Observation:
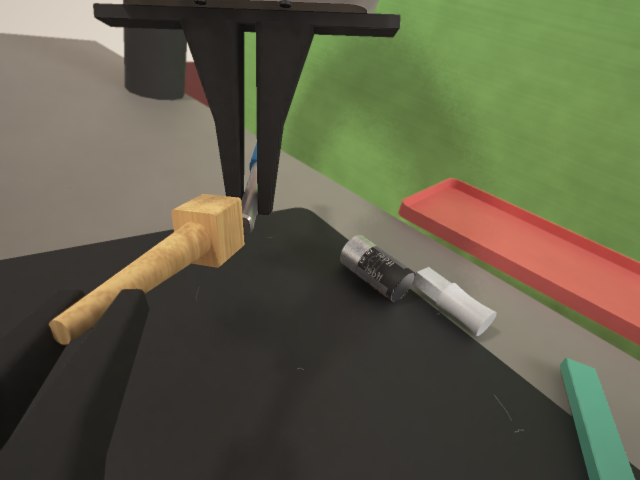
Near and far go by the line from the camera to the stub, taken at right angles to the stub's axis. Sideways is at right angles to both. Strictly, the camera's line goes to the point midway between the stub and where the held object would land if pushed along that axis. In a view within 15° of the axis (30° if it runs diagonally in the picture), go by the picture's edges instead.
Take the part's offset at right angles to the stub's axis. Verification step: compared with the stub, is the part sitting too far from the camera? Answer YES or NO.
NO
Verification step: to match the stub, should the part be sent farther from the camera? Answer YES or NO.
YES
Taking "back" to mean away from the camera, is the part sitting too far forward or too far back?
too far forward
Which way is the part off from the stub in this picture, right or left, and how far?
Left, 9.0 mm
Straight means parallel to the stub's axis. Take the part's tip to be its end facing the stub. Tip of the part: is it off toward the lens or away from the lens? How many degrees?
Away from the lens, 4°
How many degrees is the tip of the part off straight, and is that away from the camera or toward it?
4°, away from the camera
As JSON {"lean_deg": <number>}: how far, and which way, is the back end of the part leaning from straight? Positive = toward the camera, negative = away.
{"lean_deg": 4}
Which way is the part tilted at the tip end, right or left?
Right
